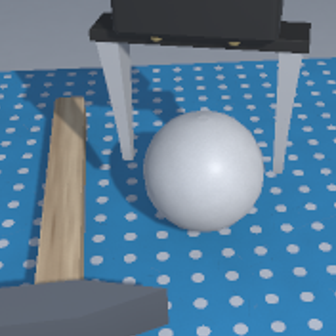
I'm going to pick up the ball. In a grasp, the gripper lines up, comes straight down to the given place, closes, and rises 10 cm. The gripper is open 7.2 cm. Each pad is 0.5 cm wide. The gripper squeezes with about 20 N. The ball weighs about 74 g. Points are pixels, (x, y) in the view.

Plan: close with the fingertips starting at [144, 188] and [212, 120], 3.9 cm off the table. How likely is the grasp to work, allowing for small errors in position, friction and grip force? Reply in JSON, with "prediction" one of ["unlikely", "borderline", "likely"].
{"prediction": "borderline"}
